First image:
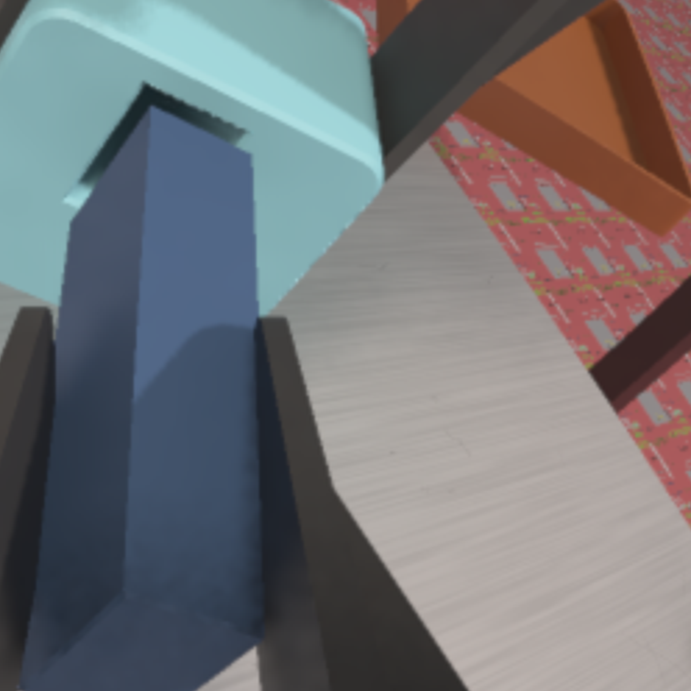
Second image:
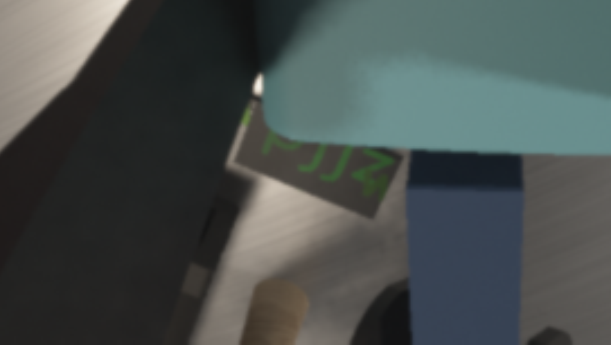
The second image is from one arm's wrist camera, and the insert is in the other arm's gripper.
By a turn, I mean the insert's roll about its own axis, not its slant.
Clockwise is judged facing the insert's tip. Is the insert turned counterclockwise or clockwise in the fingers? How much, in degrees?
28° counterclockwise
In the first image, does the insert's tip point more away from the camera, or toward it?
away
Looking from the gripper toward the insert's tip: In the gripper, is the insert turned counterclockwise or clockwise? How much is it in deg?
28° clockwise
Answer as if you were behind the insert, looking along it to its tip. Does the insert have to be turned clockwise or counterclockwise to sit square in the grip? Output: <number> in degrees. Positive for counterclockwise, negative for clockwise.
28
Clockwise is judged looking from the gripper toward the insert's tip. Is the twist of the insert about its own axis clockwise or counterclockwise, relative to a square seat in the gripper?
clockwise
